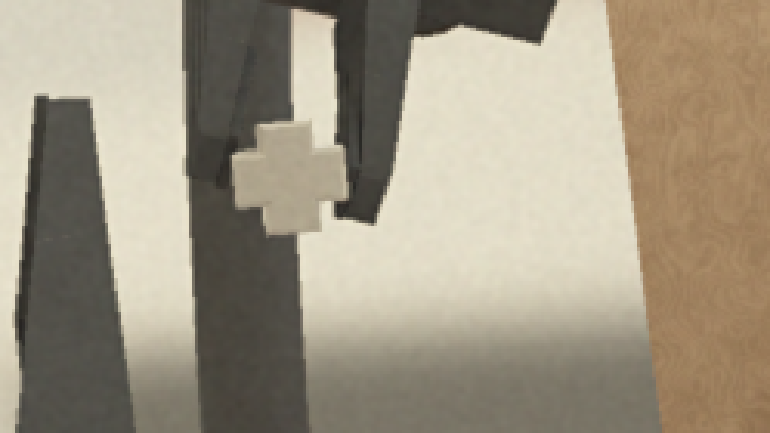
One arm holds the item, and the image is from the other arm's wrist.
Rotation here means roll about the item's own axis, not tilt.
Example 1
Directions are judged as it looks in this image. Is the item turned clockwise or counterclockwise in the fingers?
Counterclockwise
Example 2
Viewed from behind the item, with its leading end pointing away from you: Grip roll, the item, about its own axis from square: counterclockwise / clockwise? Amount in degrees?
Clockwise, 19 degrees
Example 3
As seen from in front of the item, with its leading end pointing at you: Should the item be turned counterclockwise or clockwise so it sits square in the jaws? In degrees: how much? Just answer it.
Clockwise, 19 degrees
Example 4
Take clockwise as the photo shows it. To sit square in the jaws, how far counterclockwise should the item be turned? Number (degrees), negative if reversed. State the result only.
-19
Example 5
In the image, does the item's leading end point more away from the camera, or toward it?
Toward
